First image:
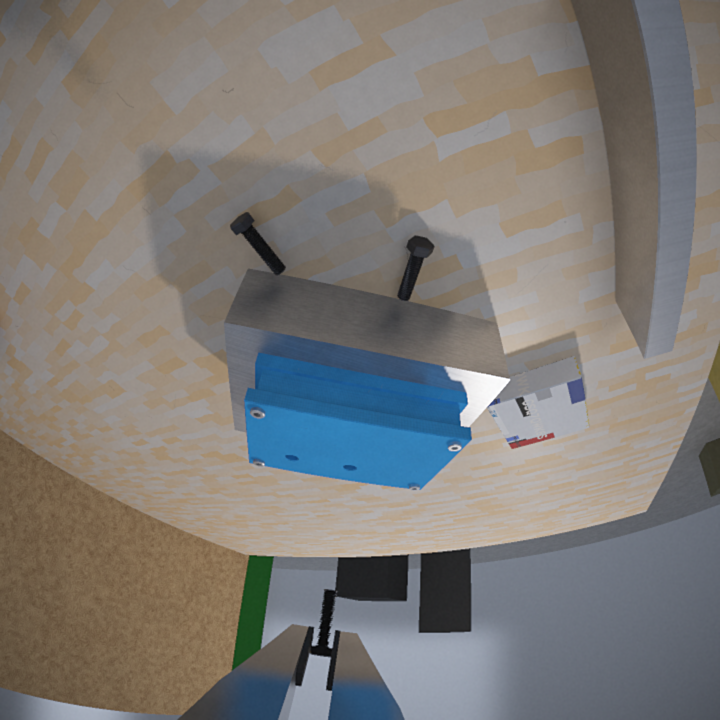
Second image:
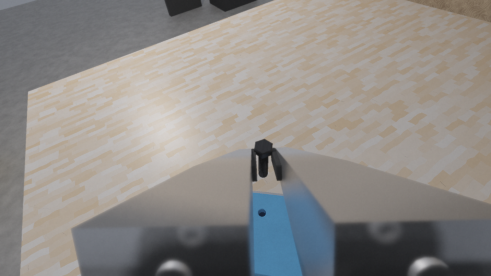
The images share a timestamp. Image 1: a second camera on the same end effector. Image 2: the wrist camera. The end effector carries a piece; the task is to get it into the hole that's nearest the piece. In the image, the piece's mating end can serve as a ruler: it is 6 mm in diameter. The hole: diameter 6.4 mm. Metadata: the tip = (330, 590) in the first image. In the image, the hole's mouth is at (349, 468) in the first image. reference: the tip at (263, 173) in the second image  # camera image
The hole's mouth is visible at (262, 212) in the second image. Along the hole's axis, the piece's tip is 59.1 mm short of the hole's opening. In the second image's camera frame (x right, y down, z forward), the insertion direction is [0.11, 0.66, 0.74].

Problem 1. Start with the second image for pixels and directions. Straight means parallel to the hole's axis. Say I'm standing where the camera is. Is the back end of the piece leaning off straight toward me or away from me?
Toward

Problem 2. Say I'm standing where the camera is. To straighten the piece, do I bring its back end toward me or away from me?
Away

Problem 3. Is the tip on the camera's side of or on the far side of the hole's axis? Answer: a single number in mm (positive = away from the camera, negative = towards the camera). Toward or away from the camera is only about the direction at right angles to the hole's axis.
-0.7
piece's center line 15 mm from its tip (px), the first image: (325, 623)
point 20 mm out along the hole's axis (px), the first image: (345, 507)
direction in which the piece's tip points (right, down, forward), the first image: [0.11, -0.73, 0.67]
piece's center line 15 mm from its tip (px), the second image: (263, 160)
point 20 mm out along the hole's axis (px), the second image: (260, 201)
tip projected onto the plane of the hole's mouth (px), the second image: (266, 213)
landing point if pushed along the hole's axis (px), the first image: (342, 466)

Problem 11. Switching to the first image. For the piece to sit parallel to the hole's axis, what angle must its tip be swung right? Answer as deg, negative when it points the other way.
-2

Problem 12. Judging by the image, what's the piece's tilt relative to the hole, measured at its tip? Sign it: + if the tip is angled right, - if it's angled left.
2°
